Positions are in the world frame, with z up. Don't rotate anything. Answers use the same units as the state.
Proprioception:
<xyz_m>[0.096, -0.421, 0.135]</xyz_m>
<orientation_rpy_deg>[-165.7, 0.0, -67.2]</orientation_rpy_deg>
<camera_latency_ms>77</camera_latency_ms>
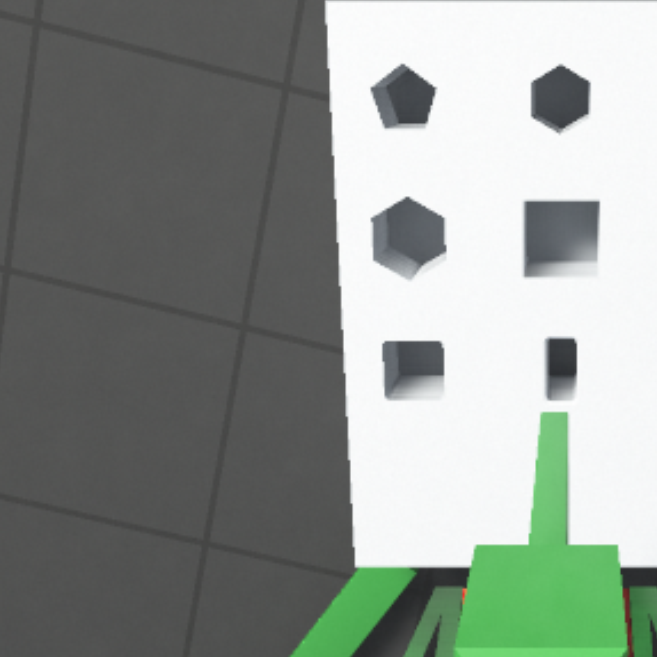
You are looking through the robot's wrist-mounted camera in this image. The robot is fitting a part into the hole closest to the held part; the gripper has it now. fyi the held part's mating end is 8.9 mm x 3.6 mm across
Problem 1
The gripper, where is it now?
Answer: [0.096, -0.421, 0.135]
